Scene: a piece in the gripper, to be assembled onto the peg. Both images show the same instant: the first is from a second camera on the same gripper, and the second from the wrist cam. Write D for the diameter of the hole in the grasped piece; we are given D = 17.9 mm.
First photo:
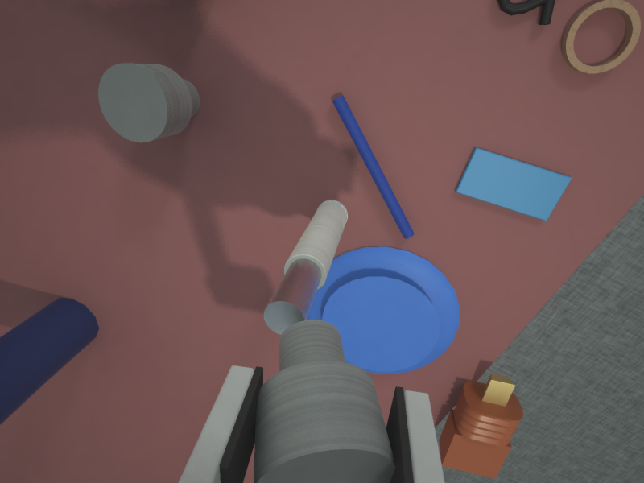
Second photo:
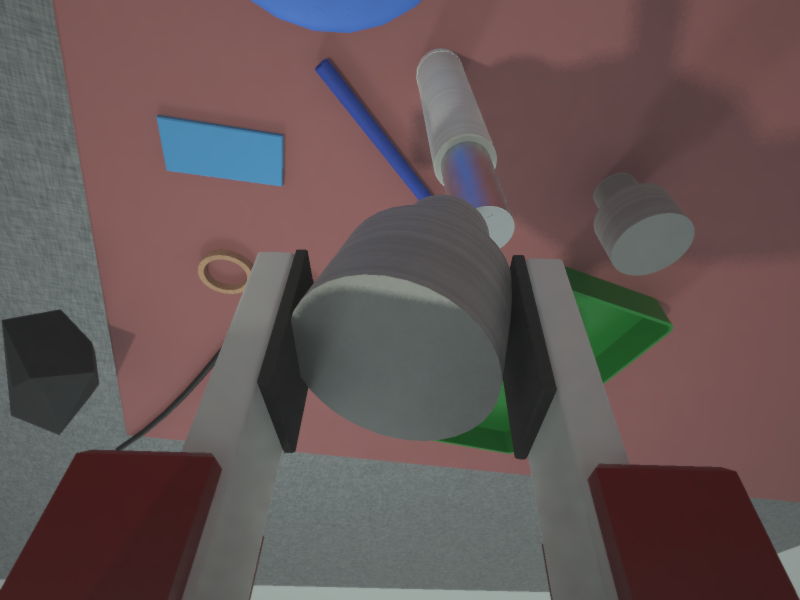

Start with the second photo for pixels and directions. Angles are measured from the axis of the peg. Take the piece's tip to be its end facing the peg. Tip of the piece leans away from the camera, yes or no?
Yes
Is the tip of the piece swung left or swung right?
It's swung right.
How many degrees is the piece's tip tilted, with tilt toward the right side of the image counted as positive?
15°
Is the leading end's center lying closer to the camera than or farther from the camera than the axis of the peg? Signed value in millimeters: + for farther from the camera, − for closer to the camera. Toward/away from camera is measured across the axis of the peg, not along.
-6.5
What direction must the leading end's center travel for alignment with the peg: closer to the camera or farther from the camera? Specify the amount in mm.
farther, 6.5 mm
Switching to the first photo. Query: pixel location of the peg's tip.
x=283, y=318
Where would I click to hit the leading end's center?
x=309, y=340
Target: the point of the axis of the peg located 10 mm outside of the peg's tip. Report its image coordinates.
x=276, y=334
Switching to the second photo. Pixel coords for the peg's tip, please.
x=484, y=231
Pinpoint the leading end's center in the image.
x=444, y=236
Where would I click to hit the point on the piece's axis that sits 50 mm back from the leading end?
x=390, y=365
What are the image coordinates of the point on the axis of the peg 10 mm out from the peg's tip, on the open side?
x=491, y=253
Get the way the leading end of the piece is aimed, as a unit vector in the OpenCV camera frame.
[0.26, -0.57, 0.78]
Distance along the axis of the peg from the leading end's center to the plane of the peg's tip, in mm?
6.3 mm
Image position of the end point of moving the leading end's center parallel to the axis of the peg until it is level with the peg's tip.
x=441, y=222
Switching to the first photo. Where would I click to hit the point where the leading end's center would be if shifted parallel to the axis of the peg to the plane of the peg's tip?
x=313, y=330
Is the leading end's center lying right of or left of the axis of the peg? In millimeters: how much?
right, 12.7 mm
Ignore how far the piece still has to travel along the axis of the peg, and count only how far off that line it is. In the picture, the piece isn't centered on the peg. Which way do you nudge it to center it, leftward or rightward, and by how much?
Leftward, 12.7 mm
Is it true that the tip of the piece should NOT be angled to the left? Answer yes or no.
yes
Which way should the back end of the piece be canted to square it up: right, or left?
It should be canted left.
